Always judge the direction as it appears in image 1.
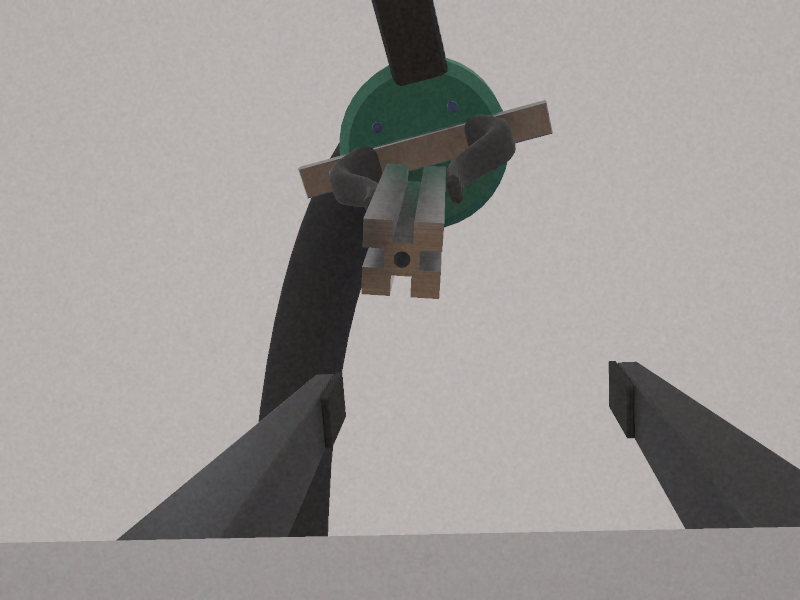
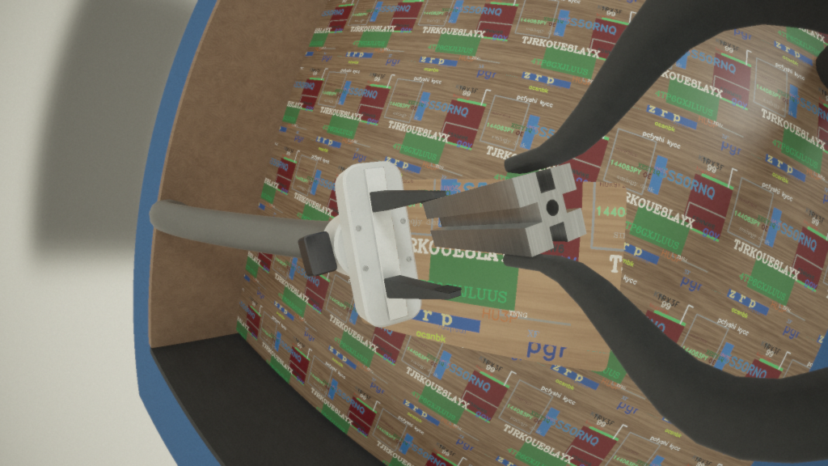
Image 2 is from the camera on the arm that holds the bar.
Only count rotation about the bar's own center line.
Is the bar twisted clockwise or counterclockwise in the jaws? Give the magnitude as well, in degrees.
18 degrees clockwise
